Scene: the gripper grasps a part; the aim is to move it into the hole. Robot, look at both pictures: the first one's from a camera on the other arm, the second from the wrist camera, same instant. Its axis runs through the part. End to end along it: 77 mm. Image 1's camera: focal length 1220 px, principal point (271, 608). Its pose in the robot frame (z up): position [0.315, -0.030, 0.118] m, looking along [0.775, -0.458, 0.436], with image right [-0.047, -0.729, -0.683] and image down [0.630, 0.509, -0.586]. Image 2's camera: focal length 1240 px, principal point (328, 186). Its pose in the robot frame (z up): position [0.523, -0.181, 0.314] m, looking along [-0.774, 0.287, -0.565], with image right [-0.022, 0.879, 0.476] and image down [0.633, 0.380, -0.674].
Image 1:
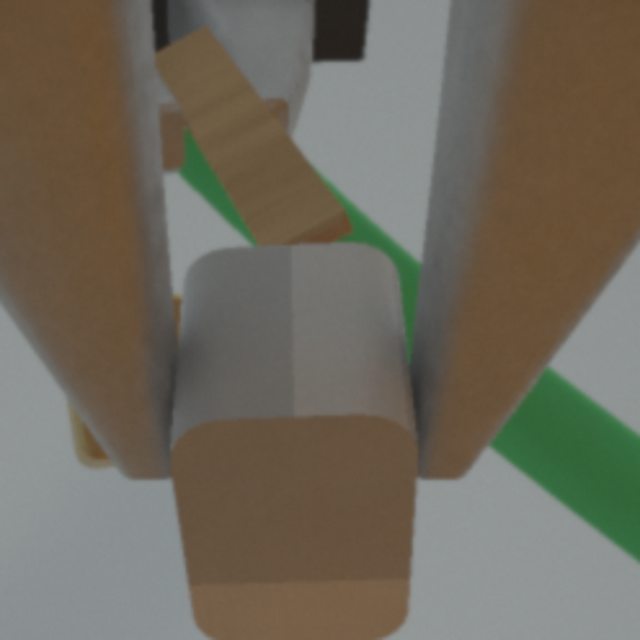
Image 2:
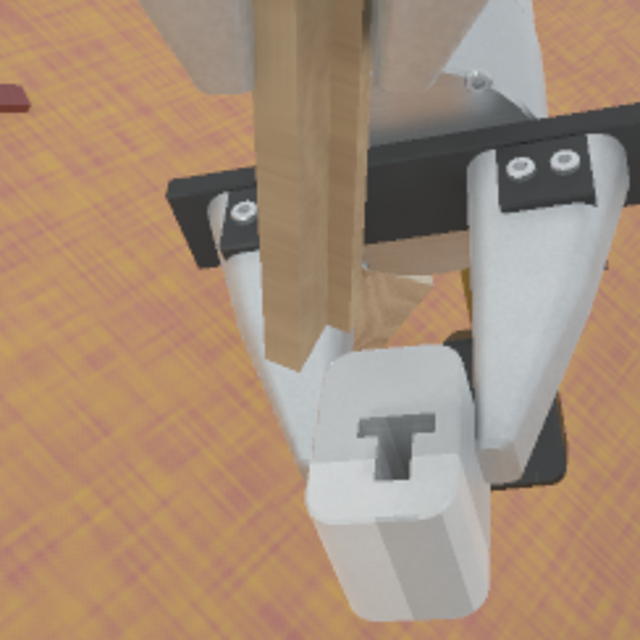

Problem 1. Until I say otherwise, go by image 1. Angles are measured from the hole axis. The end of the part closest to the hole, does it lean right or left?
It leans right.

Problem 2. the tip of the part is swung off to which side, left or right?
right

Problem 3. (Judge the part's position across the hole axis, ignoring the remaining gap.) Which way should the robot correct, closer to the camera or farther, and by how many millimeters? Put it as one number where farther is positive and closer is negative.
-4.1 mm

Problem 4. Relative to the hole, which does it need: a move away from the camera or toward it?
toward

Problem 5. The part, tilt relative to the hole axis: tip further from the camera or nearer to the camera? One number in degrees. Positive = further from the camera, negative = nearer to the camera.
-7.7

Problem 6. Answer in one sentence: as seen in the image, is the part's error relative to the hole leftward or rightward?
Its error is rightward.

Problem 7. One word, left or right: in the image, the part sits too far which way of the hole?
right

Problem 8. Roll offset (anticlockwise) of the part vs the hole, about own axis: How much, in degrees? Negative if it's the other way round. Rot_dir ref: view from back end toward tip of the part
-19.1
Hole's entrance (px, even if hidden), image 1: (280, 397)
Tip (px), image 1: (322, 270)
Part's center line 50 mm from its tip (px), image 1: (228, 127)
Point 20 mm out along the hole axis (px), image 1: (279, 288)
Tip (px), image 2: (301, 336)
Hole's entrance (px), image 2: (394, 447)
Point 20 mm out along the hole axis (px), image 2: (362, 355)
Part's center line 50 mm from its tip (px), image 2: (299, 47)
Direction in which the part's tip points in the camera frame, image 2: [-0.01, 0.67, 0.74]
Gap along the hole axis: 29.2 mm
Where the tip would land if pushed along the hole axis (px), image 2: (355, 473)
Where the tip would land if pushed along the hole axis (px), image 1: (329, 423)

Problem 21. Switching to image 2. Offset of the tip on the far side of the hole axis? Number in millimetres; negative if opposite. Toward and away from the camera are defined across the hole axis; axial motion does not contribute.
-1.9
